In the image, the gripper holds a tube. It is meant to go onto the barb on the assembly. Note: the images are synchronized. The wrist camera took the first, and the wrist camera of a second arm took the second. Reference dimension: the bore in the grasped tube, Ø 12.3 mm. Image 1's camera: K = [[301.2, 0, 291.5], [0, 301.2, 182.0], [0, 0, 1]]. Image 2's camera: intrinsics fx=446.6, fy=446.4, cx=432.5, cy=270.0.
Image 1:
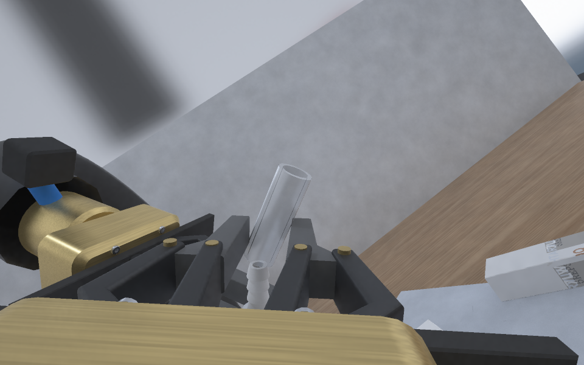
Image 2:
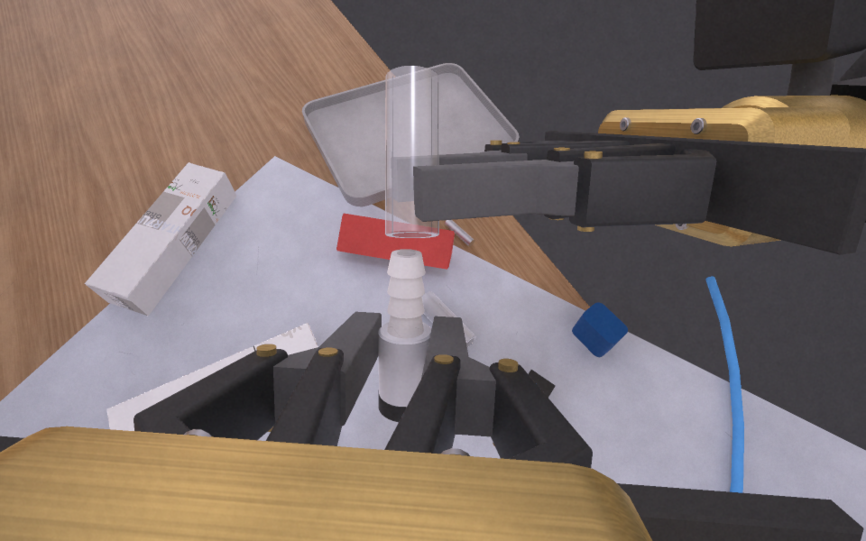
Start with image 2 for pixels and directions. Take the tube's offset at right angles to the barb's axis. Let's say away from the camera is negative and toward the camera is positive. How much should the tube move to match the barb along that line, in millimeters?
+1.4 mm

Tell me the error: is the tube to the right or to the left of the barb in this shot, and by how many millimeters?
To the right, 1.7 millimeters

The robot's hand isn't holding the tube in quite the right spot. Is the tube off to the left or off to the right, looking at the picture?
It's off to the right.

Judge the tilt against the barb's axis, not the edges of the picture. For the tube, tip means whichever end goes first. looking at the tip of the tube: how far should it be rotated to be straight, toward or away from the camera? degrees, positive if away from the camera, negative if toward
+21°

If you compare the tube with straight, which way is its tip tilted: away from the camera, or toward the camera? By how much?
Toward the camera, 21 degrees

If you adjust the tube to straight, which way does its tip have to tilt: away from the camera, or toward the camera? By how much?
Away from the camera, 21 degrees
